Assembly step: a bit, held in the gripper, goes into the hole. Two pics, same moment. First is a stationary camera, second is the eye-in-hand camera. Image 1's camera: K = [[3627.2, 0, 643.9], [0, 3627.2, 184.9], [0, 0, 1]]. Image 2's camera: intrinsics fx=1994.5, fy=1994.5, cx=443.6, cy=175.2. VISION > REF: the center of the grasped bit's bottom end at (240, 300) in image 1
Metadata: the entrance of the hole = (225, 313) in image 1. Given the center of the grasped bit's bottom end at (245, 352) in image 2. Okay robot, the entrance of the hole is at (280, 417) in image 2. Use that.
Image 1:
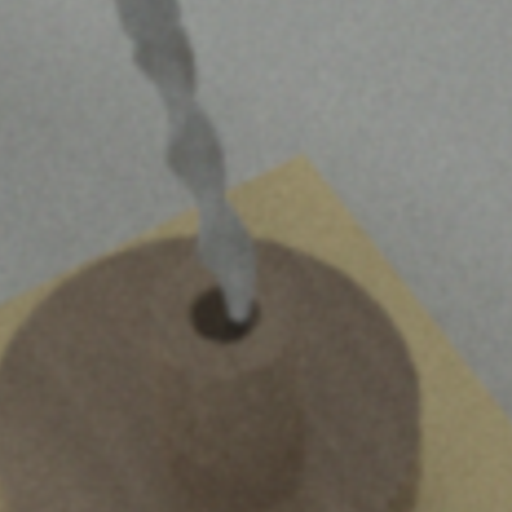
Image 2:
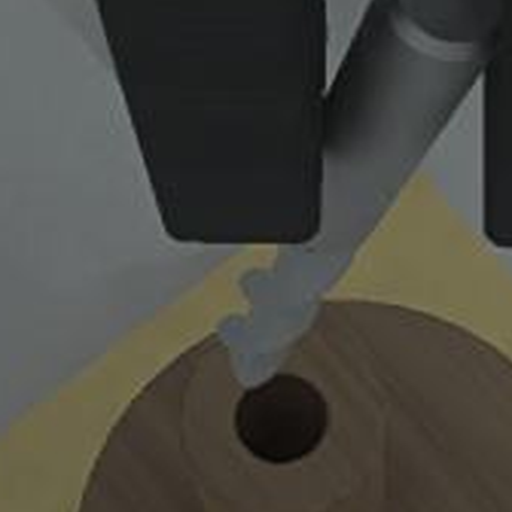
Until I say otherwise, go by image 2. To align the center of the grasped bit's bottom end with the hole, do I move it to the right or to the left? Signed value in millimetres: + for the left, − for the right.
-1.9

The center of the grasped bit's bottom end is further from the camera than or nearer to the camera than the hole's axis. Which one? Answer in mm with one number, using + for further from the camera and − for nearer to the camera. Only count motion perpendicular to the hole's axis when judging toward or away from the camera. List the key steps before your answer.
Image 2: leading end at (245, 352), hole at (280, 417)
Image 1: leading end at (240, 300), hole at (225, 313)
Let g be the gap along the axis, d the offset away from image 2's camera, and s the offset to the right in image 2
s ≈ -1.9 mm
In image 2 it looks 6.5 mm out along the axis: 0.26 g + 0.97 d + 0.02 s = 6.5
In image 1 it looks 1.5 mm out along the axis: 0.56 g - 0.83 d - 0.02 s = 1.5
Solving: g = 9.0 mm, d = 4.3 mm
So: 4.3

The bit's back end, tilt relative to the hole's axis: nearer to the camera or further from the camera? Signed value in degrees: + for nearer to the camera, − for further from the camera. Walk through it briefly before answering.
Leading end at (245, 352)
50 mm back along its center line: (329, 207)
If it were straight, that would be at (197, 147)
The difference has a component of 81.0 px nearer to the camera
At about 13.46 px/mm, that's 81.0 / 13.46 = 6.0 mm
Its back end leans asin(6.0 / 50) = 7° that way, so its leading end points further from the camera
So: 7

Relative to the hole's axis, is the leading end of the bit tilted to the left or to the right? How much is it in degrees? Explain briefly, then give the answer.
Leading end at (245, 352)
50 mm back along its center line: (329, 207)
If it were straight, that would be at (197, 147)
The difference has a component of 115.1 px to the right
At about 14.53 px/mm, that's 115.1 / 14.53 = 7.9 mm
Its back end leans asin(7.9 / 50) = 9° that way, so its leading end points to the left
So: left, 9°
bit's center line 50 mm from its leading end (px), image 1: (153, 23)
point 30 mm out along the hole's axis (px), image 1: (216, 174)
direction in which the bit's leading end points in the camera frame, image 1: [0.12, 0.66, 0.74]
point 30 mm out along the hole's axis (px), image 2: (262, 324)
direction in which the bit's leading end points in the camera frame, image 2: [-0.21, 0.28, 0.94]
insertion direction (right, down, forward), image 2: [-0.03, 0.37, 0.93]
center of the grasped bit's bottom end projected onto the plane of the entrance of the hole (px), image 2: (252, 378)
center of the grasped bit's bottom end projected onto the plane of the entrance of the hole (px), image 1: (242, 339)

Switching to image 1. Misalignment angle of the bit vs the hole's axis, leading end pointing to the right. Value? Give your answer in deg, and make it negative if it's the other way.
9

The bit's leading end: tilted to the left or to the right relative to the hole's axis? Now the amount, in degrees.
right, 9°

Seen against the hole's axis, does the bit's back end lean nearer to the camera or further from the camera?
further

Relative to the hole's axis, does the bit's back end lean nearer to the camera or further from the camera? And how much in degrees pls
further, 7°

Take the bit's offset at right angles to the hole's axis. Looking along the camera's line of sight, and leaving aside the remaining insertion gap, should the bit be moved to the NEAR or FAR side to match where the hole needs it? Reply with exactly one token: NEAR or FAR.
FAR

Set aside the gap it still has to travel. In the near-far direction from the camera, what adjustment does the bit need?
Move it farther from the camera.
